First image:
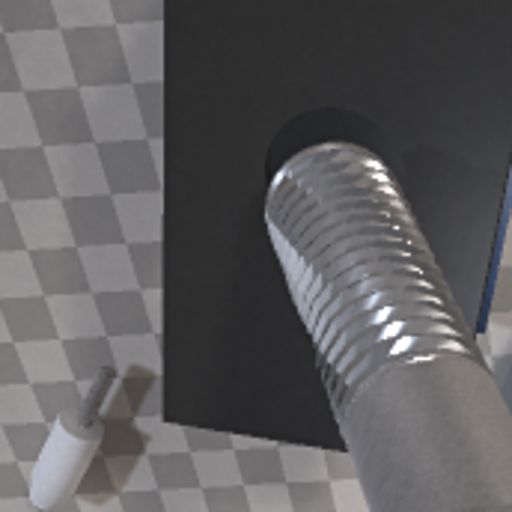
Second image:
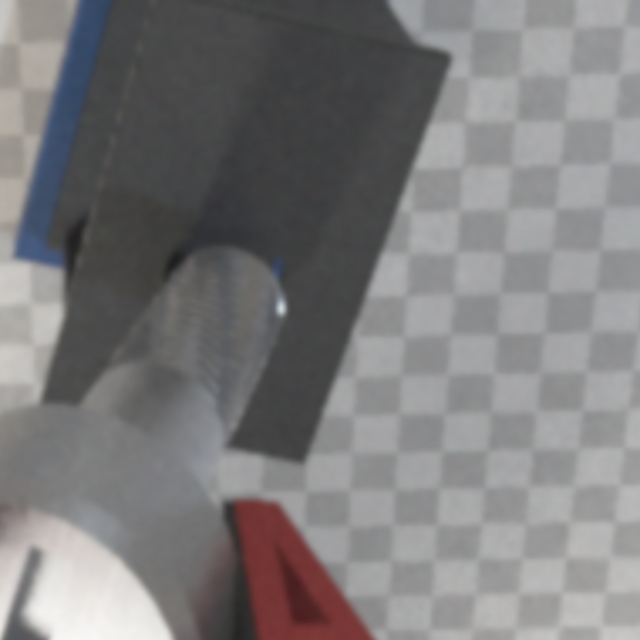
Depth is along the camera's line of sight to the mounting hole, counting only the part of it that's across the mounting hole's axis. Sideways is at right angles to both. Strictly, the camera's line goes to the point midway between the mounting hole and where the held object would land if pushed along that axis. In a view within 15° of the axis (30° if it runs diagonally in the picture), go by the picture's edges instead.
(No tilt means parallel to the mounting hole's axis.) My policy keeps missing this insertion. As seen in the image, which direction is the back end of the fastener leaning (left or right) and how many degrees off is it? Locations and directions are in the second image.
Left, 16 degrees
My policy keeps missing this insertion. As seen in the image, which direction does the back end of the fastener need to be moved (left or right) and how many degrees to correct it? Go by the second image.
Right, 16 degrees
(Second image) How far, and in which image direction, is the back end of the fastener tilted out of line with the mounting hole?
16° to the left
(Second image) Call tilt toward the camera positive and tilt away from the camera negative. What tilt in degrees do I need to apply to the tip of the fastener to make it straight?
+13°
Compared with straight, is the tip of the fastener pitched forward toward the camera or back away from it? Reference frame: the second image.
The tip is pitched back away from the camera.
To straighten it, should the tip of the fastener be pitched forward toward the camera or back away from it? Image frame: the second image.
The tip should be pitched forward toward the camera.
